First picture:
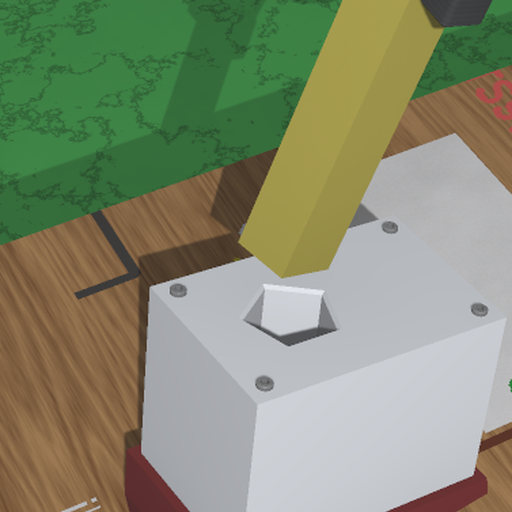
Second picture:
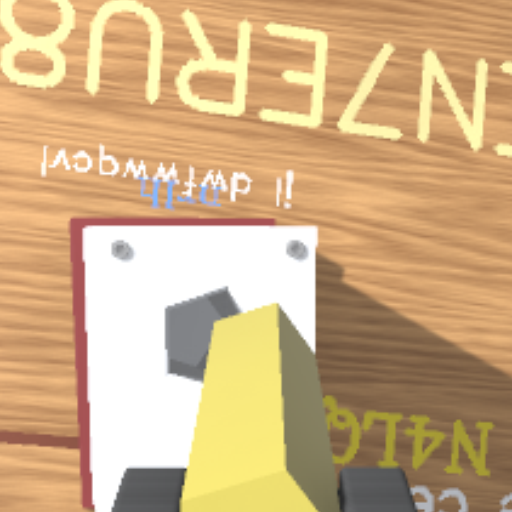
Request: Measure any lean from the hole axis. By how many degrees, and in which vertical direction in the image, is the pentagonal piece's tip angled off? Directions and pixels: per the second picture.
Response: 9° up

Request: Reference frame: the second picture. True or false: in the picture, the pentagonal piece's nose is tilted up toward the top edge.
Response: True

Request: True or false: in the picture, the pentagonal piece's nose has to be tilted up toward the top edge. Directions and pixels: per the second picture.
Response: False

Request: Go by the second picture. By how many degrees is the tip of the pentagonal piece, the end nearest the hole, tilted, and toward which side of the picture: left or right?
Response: 12° to the right

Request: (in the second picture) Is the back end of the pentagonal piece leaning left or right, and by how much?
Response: Left, 12°

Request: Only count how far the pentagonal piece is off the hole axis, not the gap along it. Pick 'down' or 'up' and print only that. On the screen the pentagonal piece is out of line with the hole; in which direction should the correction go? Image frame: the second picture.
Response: up

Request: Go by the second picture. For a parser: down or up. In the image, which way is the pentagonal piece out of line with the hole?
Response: down

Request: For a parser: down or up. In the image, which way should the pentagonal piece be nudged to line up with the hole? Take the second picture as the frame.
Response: up

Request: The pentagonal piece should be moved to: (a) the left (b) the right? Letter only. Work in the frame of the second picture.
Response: a

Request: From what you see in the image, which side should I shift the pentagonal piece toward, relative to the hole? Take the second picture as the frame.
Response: The left

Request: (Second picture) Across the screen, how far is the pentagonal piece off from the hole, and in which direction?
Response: 9 mm to the right
